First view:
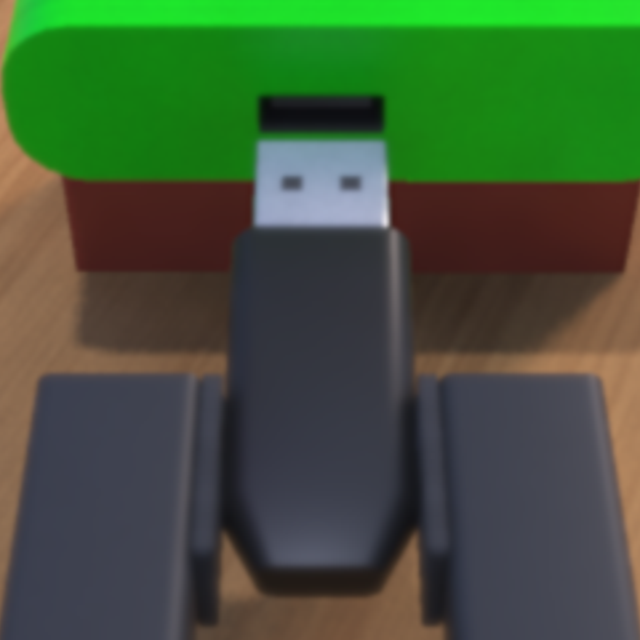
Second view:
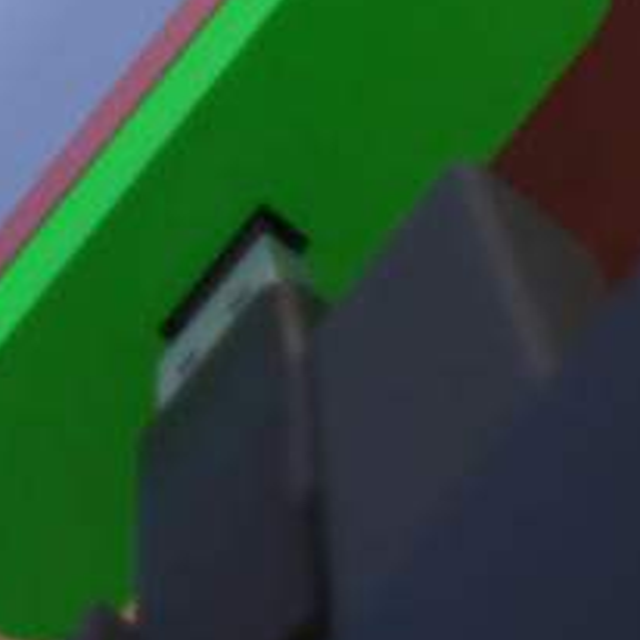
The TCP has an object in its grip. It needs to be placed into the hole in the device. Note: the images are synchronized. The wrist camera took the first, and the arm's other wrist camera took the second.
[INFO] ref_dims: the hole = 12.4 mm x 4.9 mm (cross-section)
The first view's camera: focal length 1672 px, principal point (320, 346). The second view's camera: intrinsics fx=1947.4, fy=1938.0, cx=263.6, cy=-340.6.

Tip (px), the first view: (321, 157)
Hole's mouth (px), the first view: (321, 114)
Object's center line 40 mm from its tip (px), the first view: (319, 513)
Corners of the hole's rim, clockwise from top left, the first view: (256, 94), (385, 94), (384, 133), (258, 133)
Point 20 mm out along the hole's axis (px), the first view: (321, 261)
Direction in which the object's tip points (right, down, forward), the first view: [0.00, -0.78, 0.63]
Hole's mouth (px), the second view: (234, 286)
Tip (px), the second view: (235, 317)
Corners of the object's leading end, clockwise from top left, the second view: (265, 231), (315, 269), (206, 404), (155, 365)
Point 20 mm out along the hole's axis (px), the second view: (237, 397)
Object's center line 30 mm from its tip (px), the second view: (262, 536)
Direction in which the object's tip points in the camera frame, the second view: [-0.06, -0.06, 1.00]
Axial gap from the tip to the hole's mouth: 6 mm
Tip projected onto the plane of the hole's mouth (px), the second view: (235, 287)
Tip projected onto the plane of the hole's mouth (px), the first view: (321, 114)

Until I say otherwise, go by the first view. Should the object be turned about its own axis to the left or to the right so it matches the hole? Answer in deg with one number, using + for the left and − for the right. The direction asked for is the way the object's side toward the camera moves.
0

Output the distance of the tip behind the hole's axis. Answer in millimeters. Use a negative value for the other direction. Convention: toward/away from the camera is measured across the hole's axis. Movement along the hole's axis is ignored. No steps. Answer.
0

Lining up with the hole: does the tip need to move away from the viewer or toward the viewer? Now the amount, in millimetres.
0 mm

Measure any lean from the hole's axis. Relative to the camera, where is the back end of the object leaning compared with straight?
Away from the camera

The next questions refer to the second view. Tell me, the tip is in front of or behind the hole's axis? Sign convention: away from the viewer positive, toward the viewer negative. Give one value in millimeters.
0
